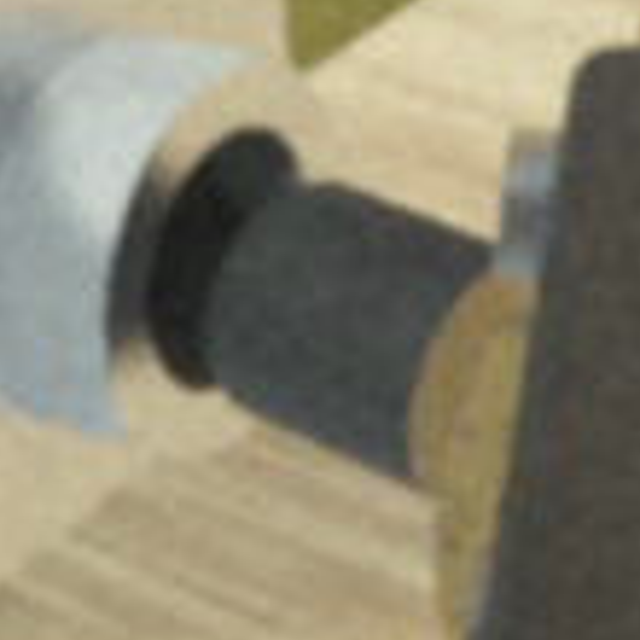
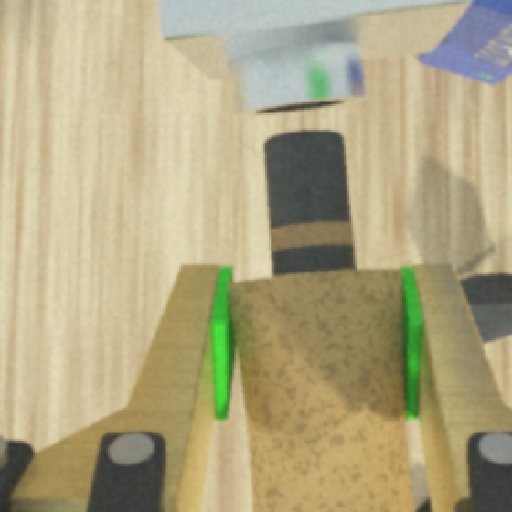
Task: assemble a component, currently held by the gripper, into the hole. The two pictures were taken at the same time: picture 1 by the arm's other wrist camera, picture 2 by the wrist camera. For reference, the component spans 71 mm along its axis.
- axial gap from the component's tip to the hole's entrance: 4.9 mm
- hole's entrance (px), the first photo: (230, 258)
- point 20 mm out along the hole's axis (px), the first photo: (573, 341)
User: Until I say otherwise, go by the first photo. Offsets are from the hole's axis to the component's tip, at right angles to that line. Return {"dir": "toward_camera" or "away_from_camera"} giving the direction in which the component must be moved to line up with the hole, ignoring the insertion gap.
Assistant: {"dir": "away_from_camera"}
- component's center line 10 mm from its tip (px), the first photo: (443, 359)
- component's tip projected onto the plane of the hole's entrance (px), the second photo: (299, 106)
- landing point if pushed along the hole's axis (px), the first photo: (209, 274)
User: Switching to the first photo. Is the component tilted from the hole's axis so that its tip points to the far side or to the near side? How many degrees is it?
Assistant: 6° to the far side
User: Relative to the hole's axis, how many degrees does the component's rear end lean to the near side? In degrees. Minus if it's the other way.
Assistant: 6
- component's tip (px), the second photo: (303, 138)
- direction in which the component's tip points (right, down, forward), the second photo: [-0.08, -0.96, 0.27]
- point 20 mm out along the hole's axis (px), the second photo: (316, 239)
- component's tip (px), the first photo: (290, 294)
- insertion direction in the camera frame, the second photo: [-0.13, -0.99, 0.11]
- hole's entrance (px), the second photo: (300, 107)
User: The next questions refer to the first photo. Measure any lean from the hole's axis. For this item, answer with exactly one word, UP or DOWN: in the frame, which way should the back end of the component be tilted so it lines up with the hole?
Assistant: UP
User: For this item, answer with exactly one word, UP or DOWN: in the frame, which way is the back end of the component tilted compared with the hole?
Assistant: DOWN
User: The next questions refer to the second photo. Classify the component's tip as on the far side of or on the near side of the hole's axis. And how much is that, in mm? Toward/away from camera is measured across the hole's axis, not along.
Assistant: 1.8 mm to the near side
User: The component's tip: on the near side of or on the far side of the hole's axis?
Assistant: near side
